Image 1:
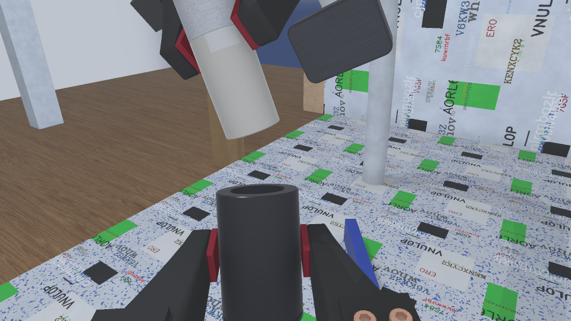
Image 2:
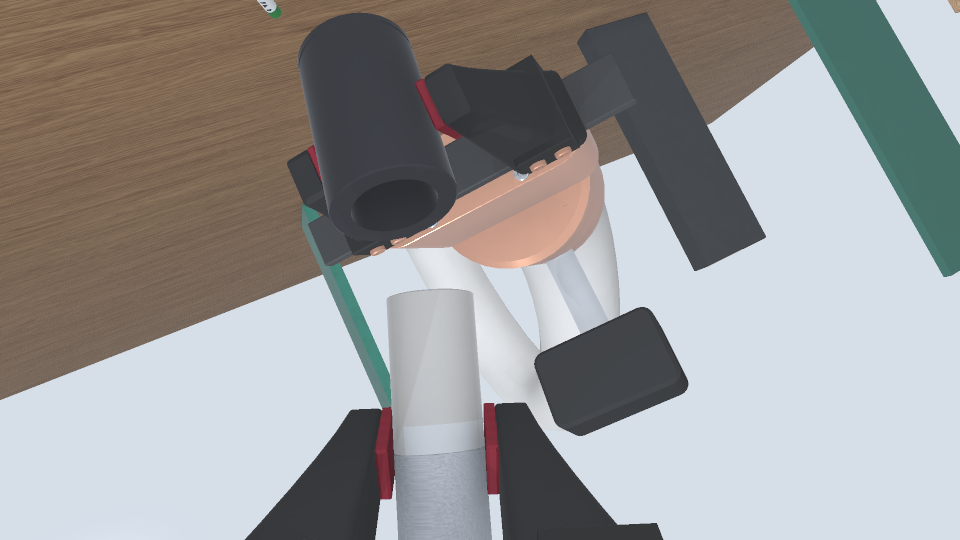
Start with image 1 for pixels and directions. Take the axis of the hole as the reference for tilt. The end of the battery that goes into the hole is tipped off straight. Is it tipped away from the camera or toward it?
away
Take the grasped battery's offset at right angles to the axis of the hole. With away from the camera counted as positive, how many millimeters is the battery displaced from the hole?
-5.3 mm
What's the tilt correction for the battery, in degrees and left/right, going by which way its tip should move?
17° left
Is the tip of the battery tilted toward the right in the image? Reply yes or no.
yes
